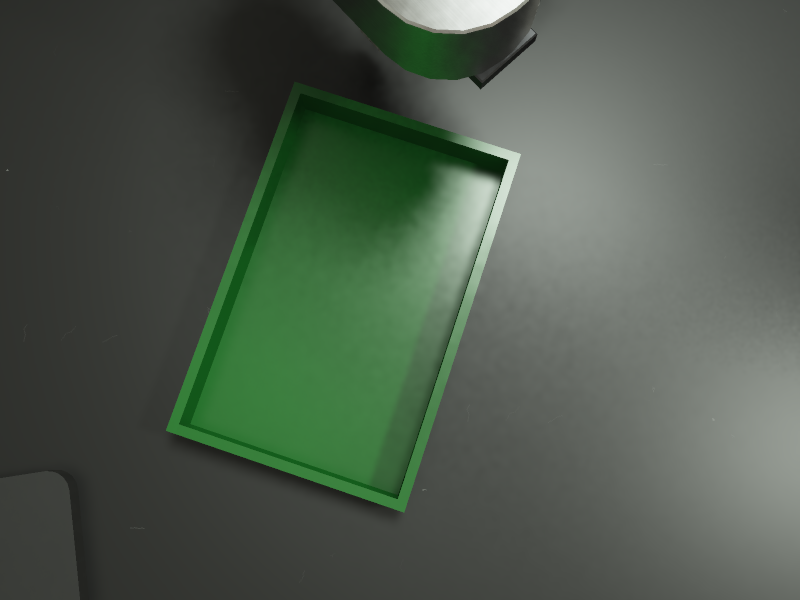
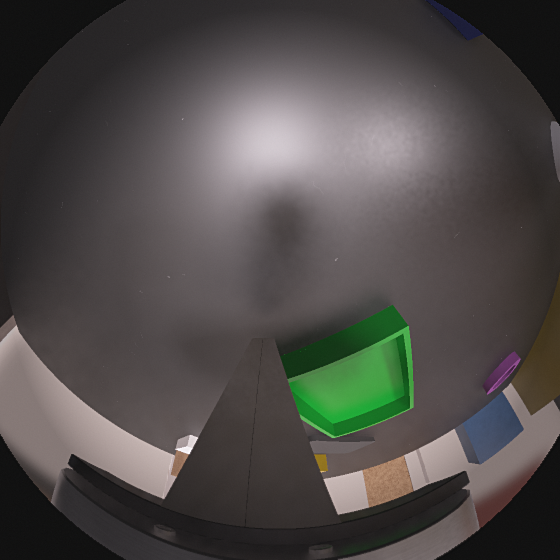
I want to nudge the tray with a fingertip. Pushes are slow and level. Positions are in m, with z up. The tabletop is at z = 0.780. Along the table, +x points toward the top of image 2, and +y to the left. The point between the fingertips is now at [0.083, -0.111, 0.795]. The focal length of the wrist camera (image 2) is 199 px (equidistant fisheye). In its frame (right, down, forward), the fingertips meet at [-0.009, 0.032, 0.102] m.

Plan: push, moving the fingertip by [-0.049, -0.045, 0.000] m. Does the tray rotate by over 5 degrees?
No.

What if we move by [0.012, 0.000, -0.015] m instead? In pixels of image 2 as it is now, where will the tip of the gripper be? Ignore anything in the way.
[264, 305]

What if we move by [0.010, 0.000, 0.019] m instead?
[259, 356]
